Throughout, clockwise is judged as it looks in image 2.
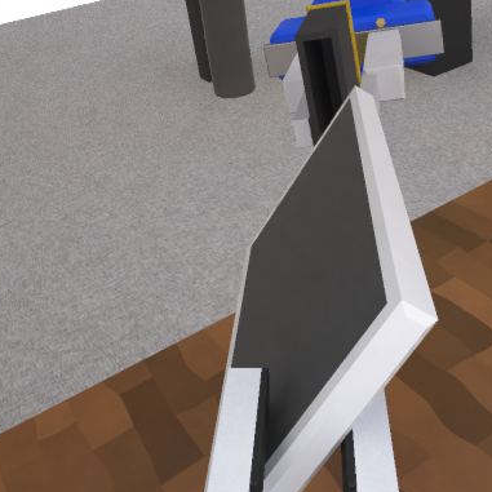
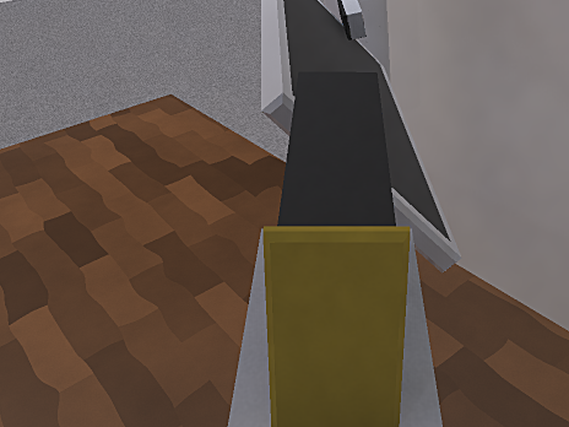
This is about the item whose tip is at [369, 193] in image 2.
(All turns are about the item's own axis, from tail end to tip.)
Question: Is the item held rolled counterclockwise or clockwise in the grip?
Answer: counterclockwise
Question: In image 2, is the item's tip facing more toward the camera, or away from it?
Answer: toward
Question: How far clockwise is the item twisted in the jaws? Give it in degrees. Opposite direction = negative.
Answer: -30.7
